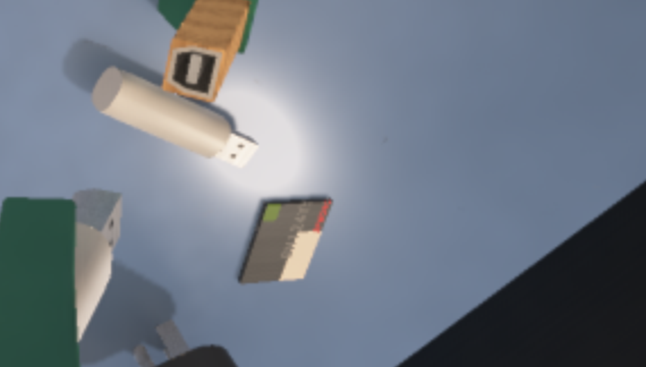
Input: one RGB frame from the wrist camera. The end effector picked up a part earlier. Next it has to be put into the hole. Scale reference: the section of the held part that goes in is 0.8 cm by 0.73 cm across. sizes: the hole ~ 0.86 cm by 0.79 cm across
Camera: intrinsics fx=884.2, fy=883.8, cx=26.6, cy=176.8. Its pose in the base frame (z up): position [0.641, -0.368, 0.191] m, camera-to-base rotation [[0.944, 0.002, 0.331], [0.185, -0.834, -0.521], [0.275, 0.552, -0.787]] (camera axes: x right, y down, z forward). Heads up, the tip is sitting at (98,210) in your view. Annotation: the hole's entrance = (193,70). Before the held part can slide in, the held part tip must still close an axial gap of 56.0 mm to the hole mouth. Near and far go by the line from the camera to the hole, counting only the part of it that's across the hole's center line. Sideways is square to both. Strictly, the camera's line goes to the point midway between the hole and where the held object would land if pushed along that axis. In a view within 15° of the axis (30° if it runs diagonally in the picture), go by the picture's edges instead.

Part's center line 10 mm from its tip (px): (78,245)
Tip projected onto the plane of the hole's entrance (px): (179,68)
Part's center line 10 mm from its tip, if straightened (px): (78,245)
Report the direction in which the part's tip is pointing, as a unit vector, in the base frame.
[0.60, 0.06, -0.80]
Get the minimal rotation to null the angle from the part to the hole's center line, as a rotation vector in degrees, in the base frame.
[0, 0, 0]
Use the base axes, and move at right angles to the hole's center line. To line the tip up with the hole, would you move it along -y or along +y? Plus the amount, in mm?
0 mm
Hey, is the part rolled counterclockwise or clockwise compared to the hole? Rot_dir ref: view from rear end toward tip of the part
Counterclockwise
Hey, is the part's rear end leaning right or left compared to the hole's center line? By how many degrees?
Right, 0.1°
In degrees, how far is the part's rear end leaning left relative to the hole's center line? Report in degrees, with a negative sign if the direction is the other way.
-0.1
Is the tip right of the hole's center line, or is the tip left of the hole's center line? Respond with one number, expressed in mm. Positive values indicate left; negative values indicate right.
3
